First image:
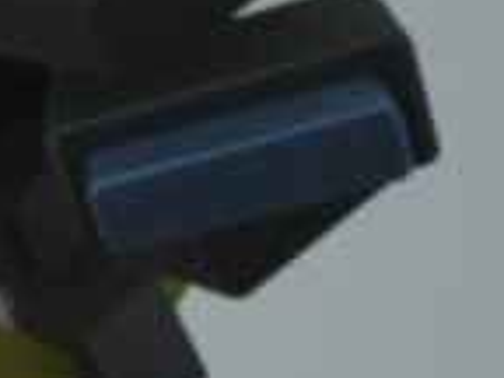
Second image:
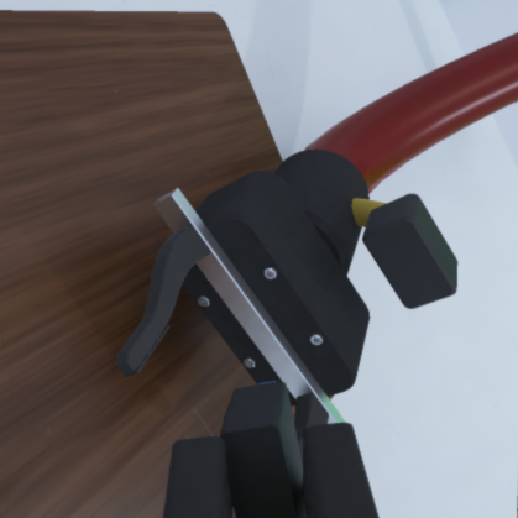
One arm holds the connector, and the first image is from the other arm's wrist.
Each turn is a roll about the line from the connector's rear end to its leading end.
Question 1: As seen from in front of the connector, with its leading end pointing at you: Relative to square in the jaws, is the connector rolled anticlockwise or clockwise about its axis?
Clockwise
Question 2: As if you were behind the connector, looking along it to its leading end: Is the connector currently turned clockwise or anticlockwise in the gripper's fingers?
Anticlockwise
